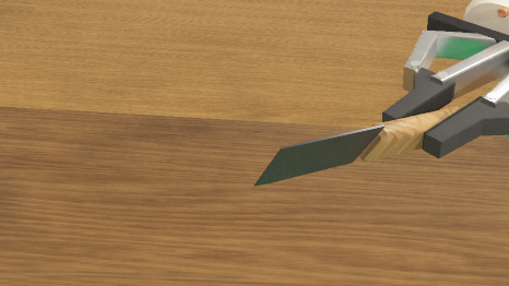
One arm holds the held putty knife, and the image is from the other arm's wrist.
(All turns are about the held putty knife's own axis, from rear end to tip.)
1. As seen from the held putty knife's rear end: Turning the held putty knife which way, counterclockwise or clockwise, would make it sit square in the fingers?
clockwise
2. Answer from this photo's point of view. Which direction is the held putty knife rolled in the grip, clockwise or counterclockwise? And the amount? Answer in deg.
21° clockwise
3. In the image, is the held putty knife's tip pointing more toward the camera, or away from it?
toward
